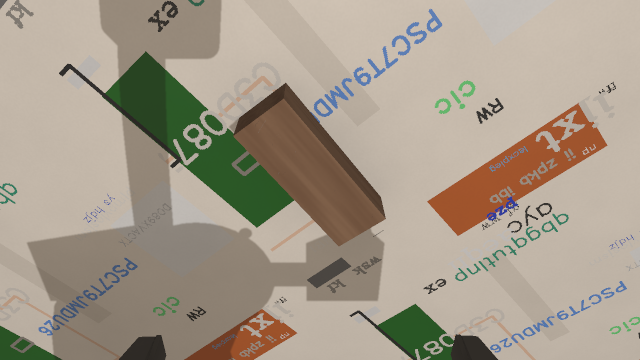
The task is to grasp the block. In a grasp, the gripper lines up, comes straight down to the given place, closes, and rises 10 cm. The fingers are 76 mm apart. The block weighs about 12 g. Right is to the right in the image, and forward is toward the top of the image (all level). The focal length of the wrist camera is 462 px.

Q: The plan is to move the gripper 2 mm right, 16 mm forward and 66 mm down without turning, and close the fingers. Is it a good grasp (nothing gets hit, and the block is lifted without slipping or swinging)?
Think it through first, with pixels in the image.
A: Open fingertips: [211, 164] and [418, 165]
Their height above the table: 7 mm
Way in: clear.
The fingers overlap it by 8 mm from their tips.
Width at the pads: 32 mm
Once gripped, the pads press on it about 10° from head-on.
Weight: about 12 g
Center of mass: [313, 169], 2 mm horizontally from the middle of where it's gripped
The pads can hold that.
Answer: Yes

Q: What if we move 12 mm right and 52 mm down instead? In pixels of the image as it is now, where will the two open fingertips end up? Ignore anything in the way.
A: [237, 223] and [448, 224]

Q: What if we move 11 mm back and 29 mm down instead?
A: [194, 292] and [425, 292]

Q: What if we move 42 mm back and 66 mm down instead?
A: [223, 282] and [398, 282]
